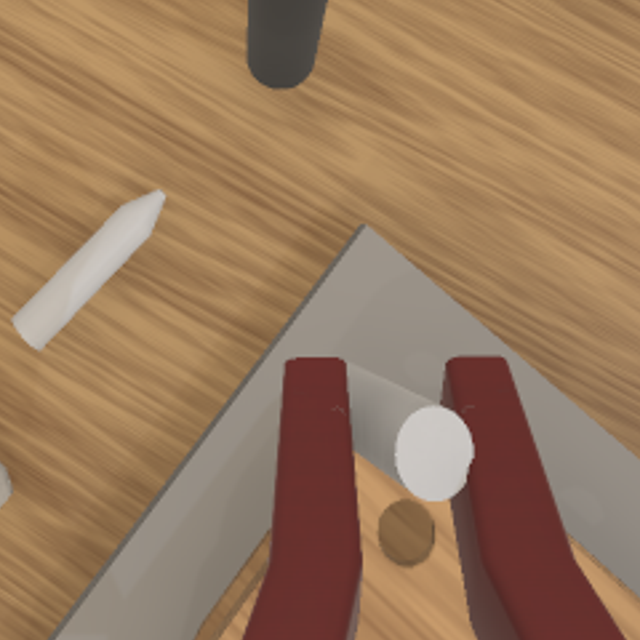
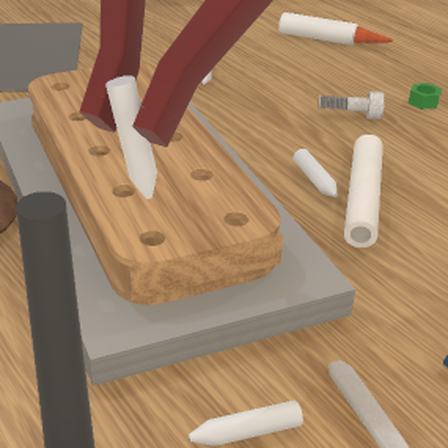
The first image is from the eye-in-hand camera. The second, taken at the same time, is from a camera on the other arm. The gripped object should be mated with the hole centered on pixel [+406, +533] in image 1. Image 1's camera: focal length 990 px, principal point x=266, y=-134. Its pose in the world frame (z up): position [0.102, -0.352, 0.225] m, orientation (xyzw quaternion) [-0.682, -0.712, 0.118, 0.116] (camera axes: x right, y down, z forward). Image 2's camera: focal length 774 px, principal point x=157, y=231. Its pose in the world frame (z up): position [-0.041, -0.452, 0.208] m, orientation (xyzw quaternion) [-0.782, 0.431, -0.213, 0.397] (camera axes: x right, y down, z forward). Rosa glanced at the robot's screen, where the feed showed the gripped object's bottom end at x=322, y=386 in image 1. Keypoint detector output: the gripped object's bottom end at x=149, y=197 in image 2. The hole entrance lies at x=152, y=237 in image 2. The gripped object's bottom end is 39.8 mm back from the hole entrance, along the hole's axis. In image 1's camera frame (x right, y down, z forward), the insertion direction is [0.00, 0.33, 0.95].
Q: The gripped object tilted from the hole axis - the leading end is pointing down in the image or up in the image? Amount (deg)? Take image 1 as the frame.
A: 1 degree up
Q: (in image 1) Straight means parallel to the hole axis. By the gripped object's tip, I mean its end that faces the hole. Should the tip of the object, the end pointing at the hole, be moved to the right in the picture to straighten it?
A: Yes
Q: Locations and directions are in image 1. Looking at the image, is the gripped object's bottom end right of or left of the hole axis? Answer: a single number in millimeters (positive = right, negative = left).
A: -15.7
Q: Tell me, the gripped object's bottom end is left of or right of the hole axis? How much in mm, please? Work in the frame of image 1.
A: 15.7 mm left
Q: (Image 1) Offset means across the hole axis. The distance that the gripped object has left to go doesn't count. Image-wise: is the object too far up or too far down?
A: Too far up
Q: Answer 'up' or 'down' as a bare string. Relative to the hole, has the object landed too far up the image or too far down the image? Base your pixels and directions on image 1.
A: up
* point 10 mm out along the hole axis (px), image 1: x=415, y=553
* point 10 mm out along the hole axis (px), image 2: x=152, y=216
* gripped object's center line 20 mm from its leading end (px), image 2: x=134, y=138
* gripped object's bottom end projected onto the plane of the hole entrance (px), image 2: x=150, y=294
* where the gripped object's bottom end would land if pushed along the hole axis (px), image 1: x=309, y=347
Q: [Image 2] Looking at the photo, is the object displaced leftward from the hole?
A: Yes
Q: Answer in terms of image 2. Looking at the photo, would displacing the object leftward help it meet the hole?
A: No
